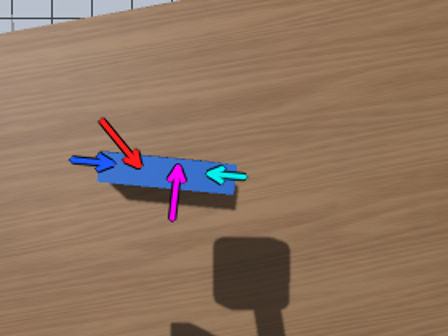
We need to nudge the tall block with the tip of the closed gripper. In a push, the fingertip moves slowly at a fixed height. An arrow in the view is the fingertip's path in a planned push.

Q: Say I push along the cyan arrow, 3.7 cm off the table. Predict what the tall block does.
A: It slides along with almost no turn.

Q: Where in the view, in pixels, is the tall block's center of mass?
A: (157, 169)

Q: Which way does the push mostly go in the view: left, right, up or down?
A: left

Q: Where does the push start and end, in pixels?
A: From (244, 176) to (209, 173)
